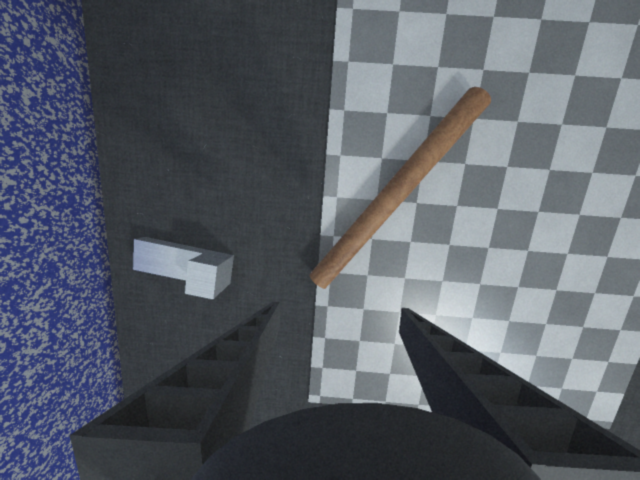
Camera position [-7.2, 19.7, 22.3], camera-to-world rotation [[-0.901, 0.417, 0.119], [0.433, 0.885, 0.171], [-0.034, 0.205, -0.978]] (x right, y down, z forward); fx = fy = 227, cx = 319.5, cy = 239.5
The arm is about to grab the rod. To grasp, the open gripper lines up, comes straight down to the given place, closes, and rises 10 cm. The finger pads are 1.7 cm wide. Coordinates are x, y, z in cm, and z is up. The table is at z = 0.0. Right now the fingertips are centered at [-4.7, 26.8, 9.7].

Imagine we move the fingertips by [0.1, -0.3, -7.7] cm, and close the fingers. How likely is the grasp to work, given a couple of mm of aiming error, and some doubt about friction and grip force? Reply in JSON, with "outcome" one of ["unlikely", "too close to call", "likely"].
{"outcome": "unlikely"}

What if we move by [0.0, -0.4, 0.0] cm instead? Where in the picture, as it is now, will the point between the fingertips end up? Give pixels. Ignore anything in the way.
[336, 311]

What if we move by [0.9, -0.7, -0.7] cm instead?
[320, 307]

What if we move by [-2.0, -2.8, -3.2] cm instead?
[346, 250]

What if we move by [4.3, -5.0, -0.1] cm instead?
[239, 273]

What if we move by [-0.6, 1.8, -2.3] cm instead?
[355, 317]

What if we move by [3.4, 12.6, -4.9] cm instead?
[359, 414]

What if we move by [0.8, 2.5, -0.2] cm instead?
[344, 352]

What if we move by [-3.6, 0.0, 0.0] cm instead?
[394, 294]
